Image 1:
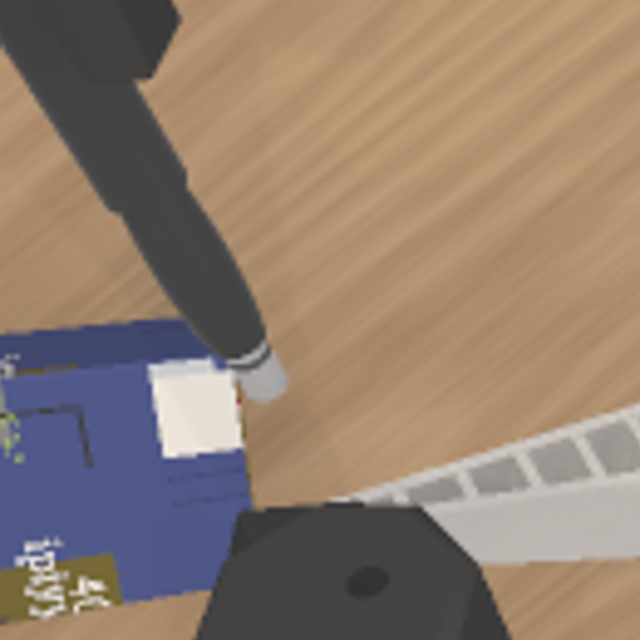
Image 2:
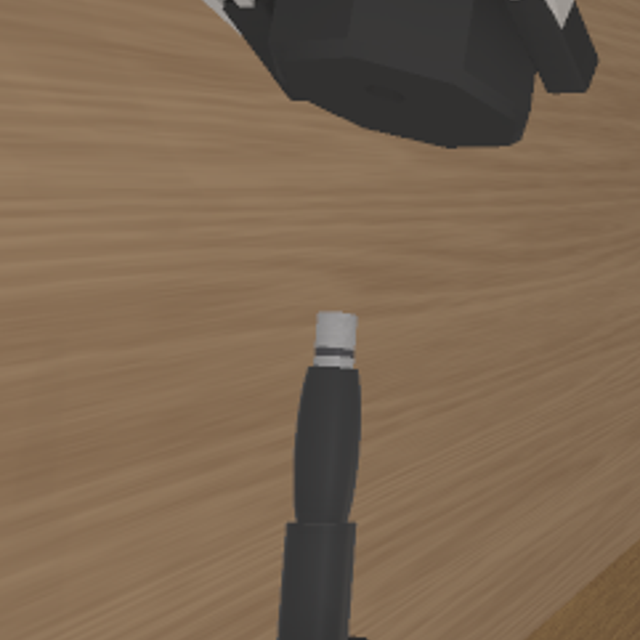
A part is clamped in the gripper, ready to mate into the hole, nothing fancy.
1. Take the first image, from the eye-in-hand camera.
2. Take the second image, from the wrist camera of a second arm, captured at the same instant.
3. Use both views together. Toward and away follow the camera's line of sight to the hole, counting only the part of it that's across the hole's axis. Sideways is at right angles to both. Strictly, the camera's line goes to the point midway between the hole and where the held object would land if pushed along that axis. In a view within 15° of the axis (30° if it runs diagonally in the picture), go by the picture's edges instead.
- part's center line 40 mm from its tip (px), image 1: (54, 38)
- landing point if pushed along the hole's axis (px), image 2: (374, 92)
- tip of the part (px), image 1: (267, 385)
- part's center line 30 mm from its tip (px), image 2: (319, 562)
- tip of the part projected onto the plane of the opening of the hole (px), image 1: (365, 573)
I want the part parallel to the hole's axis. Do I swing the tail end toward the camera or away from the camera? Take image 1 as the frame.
away
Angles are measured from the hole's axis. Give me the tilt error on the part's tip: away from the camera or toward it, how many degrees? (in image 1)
Away from the camera, 3°
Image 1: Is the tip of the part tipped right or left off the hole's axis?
right
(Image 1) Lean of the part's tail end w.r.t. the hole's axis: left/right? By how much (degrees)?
left, 3 degrees
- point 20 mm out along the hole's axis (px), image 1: (300, 456)
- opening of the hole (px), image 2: (385, 93)
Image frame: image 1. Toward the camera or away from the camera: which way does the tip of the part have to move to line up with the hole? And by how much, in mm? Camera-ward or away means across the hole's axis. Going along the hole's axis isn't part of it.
toward, 1.2 mm
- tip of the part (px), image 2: (337, 314)
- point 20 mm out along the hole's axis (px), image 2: (360, 247)
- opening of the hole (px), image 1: (367, 582)
